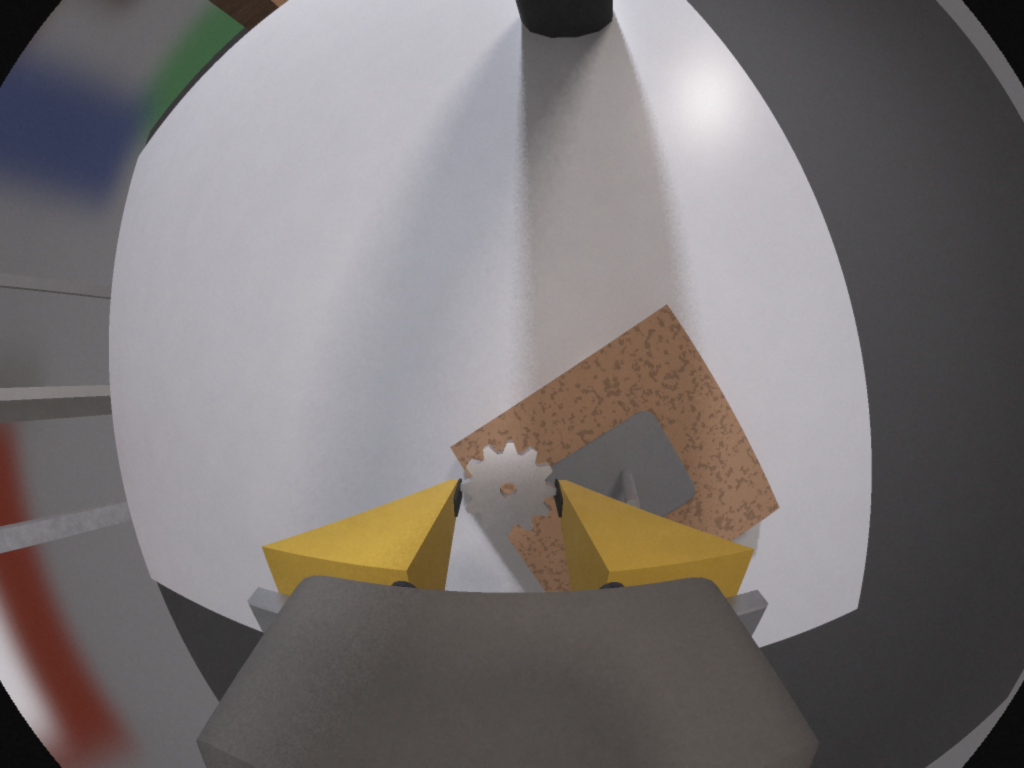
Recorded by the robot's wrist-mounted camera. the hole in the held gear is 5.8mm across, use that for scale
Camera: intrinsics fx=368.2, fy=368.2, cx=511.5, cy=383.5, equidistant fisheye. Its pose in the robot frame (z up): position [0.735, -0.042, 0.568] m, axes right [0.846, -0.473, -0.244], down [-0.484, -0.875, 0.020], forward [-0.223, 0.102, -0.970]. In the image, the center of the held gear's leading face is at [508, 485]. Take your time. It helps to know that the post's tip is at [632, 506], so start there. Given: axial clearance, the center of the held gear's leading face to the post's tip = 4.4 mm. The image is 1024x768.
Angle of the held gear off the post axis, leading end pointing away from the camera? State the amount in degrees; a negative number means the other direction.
7

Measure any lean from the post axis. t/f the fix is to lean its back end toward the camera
false

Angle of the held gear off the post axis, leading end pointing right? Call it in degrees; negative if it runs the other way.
-13

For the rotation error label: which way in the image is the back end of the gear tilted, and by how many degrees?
Right, 13°

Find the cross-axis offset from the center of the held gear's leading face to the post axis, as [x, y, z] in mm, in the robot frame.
[36.1, -28.6, 0.0]

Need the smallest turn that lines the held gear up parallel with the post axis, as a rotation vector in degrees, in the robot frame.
[-4, -14, 0]

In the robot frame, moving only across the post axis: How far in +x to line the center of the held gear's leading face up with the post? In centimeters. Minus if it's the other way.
3.61

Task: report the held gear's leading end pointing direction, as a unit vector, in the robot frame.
[-0.25, 0.07, -0.97]

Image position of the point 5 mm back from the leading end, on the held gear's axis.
[508, 488]

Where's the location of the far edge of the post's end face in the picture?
[630, 513]

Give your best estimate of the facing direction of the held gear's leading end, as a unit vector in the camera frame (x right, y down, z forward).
[-0.01, 0.04, 1.00]

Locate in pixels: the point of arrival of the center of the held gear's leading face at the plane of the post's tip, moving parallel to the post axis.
[511, 482]
